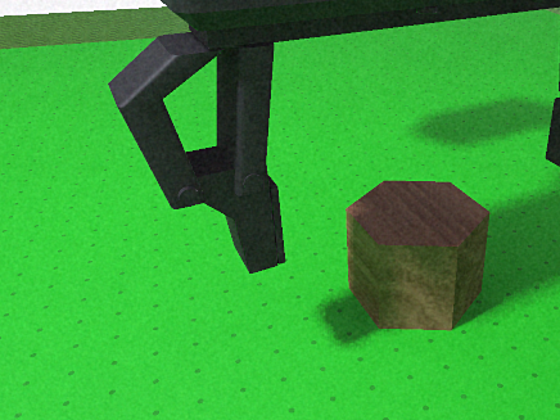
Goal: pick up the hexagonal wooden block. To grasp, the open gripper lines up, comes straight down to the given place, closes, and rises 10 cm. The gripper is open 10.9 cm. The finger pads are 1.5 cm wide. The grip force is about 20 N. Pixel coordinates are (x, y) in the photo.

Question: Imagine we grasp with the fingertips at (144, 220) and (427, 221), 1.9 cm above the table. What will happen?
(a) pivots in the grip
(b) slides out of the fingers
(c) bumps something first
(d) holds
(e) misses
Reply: c
